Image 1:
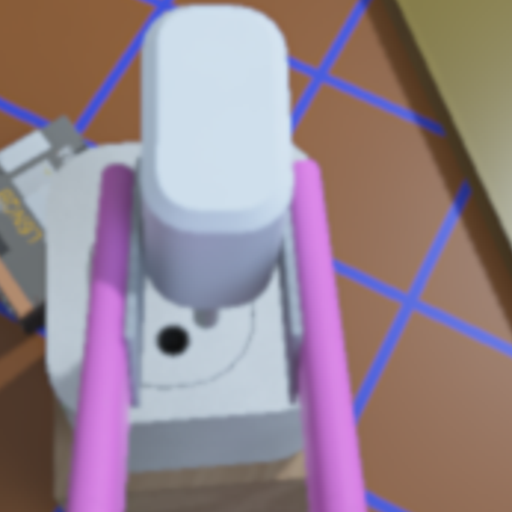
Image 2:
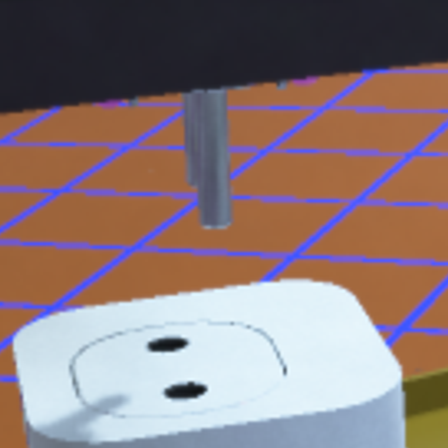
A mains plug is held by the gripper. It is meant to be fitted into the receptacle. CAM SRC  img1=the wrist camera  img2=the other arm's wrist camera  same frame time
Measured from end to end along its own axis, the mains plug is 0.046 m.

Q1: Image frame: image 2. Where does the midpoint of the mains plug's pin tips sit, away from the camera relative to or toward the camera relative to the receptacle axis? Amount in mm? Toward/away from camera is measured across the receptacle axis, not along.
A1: 4.5 mm toward
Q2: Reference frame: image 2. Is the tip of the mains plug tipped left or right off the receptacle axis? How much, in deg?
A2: 2 deg left
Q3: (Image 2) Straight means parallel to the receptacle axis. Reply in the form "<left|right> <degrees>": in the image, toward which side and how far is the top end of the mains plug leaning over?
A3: right 2
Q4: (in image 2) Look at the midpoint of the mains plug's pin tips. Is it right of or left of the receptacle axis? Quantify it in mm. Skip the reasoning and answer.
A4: 6.8 mm right
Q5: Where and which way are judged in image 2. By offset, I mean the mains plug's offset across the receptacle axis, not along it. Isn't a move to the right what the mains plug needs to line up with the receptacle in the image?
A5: No
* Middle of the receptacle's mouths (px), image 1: (169, 290)
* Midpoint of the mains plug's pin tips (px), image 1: (205, 261)
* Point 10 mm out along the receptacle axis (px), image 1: (167, 268)
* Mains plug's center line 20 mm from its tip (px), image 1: (209, 204)
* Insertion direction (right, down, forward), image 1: [-0.03, 0.42, 0.91]
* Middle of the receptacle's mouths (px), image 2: (176, 367)
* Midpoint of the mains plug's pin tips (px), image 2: (209, 204)
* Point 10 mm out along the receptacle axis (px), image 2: (168, 298)
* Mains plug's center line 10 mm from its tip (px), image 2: (205, 129)
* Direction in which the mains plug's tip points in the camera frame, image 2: [0.05, 0.89, 0.46]
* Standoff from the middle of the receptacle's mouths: 23.8 mm
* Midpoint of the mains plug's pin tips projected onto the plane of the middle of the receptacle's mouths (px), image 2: (226, 373)
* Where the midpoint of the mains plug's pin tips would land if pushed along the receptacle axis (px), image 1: (206, 315)
